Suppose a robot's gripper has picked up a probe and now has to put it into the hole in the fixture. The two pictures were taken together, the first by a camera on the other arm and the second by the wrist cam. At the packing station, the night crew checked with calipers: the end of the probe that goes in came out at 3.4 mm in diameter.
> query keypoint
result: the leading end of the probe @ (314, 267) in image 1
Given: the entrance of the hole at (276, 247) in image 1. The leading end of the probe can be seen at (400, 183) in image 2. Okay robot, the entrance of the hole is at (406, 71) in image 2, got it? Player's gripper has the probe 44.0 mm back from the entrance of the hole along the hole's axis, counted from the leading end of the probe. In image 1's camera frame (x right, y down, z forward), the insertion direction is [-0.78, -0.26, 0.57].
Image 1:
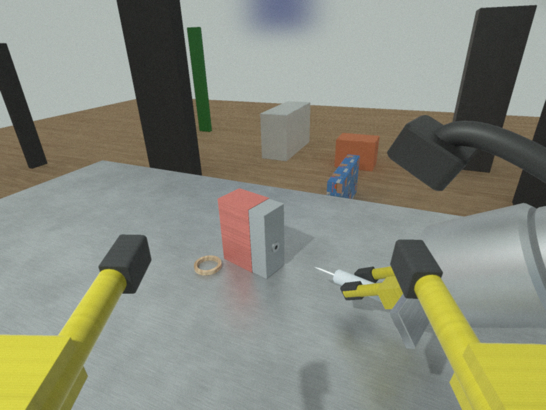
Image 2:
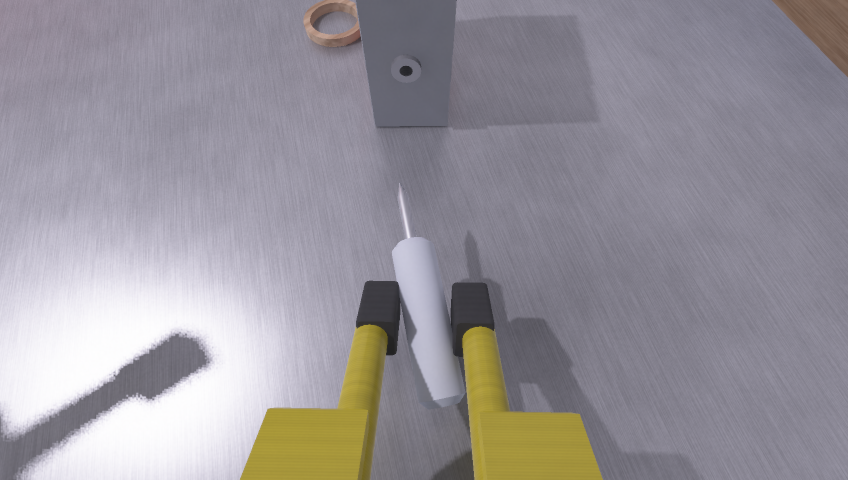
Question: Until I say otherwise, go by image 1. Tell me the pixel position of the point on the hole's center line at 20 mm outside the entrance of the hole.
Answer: (293, 254)
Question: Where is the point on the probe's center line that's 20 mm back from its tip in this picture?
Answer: (335, 275)
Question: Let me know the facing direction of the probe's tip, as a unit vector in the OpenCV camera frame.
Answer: [-0.88, -0.30, 0.38]
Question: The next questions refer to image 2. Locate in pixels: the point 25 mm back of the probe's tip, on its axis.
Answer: (415, 262)
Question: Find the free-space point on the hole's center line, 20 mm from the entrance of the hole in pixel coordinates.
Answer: (405, 116)
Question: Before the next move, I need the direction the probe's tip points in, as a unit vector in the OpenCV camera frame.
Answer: [-0.19, -0.93, 0.32]
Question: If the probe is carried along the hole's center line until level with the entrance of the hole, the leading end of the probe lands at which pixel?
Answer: (401, 75)
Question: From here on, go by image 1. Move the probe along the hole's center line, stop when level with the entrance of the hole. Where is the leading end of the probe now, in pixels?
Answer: (275, 250)
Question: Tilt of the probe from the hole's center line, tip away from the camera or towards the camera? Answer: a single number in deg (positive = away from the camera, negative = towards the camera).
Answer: -12
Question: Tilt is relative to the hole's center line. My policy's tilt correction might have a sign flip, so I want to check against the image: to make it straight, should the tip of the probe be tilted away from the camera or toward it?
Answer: The tip should be tilted away from the camera.
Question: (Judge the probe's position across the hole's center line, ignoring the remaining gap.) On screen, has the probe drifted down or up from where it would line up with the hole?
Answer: Down
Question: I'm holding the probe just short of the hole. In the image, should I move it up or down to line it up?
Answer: up
